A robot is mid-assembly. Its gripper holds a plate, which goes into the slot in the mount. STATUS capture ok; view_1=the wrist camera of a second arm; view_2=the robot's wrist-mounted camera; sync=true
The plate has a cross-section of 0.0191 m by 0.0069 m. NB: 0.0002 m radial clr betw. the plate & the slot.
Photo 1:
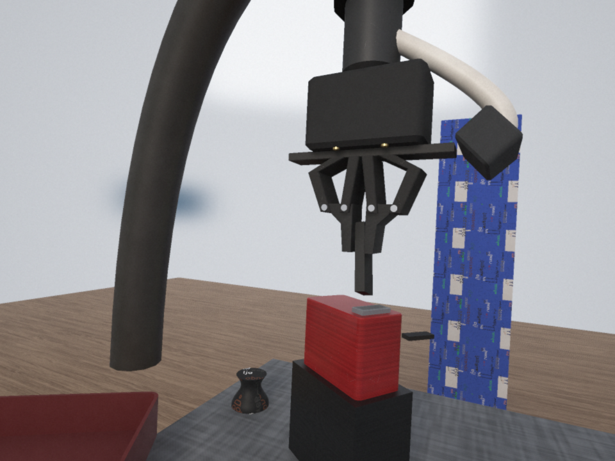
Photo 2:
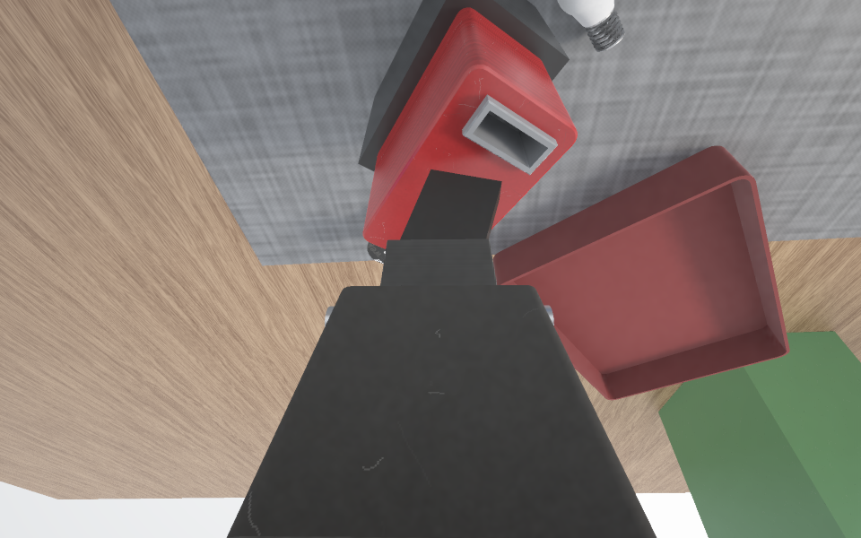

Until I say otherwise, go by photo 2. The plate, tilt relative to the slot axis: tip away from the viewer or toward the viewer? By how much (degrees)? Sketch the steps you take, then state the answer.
Tip at (465, 184)
10 mm back along its center line: (456, 210)
If it were straight, that would be at (467, 207)
The difference has a component of 2.2 px away from the viewer
At about 3.12 px/mm, that's 2.2 / 3.12 = 0.7 mm
Its back end leans asin(0.7 / 10) = 4° that way, so its tip points toward the viewer
Final answer: Toward, 4 degrees

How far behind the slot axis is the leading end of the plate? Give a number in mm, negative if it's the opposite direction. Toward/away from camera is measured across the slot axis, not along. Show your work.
Photo 2: tip at (465, 184), slot at (510, 141)
Photo 1: tip at (363, 293), slot at (371, 307)
Let g be the gap along the axis, d the offset away from photo 2's camera, and s the offset to the right in photo 2
s ≈ -13.6 mm
In photo 2 it looks 7.0 mm out along the axis: 0.51 g + 0.85 d + 0.11 s = 7.0
In photo 1 it looks 8.7 mm out along the axis: 0.98 g + 0.01 d - 0.21 s = 8.7
Solving: g = 5.9 mm, d = 6.5 mm
Final answer: 6.5

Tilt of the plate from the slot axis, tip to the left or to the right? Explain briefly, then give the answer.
Tip at (465, 184)
10 mm back along its center line: (456, 210)
If it were straight, that would be at (467, 207)
The difference has a component of 12.0 px to the left
At about 3.95 px/mm, that's 12.0 / 3.95 = 3.0 mm
Its back end leans asin(3.0 / 10) = 17° that way, so its tip points to the right
Final answer: Right

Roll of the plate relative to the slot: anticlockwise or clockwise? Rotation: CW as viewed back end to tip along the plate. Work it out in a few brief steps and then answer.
Across its tip, its midline runs from (431, 178) to (500, 190)
Matched to the slot, that would run from (436, 164) to (493, 203)
So it's rolled about 32° anticlockwise
Final answer: Anticlockwise

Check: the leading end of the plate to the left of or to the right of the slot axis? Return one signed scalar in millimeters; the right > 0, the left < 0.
-13.6

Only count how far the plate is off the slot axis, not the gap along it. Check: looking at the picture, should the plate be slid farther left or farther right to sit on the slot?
Farther right
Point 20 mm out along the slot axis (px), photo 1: (372, 276)
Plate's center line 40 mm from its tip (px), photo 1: (364, 238)
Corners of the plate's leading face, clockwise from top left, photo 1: (354, 291), (364, 291), (372, 295), (363, 295)
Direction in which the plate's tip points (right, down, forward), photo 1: [-0.05, 0.95, -0.30]
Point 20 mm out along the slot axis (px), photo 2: (522, 185)
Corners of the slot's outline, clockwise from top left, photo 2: (489, 110), (548, 148), (529, 168), (472, 133)
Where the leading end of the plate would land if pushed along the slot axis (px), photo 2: (464, 172)
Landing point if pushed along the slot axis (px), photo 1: (363, 302)

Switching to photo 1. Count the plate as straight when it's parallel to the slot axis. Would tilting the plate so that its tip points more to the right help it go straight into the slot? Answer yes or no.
no

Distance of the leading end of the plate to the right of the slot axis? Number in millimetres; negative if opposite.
-5.4

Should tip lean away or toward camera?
away

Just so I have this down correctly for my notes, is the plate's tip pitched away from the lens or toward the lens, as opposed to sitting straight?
Toward
